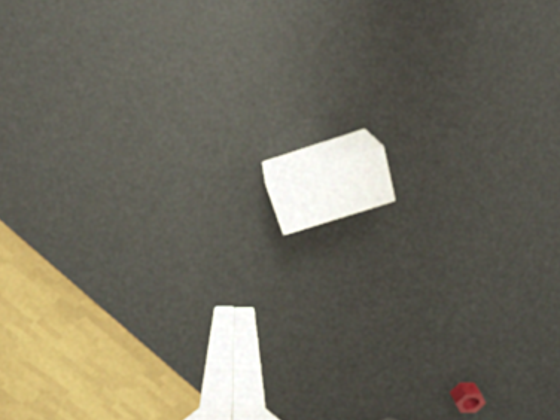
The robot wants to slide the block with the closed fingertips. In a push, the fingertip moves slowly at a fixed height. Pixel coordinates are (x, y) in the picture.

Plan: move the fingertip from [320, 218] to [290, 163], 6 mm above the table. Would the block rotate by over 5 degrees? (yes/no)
yes
